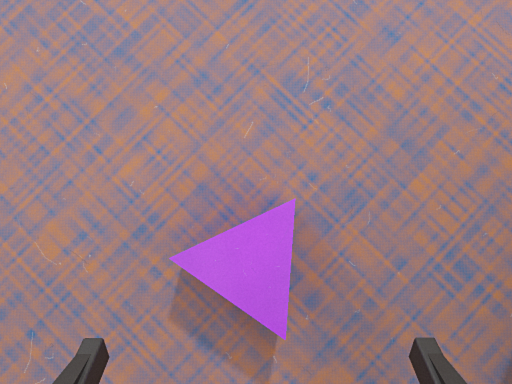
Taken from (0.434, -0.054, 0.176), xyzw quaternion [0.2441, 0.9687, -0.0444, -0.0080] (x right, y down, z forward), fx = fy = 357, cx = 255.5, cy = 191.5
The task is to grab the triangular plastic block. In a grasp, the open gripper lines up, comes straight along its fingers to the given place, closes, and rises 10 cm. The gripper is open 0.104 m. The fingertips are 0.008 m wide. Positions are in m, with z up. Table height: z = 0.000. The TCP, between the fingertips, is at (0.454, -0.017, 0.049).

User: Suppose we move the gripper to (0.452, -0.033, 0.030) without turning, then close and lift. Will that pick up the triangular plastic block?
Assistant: No
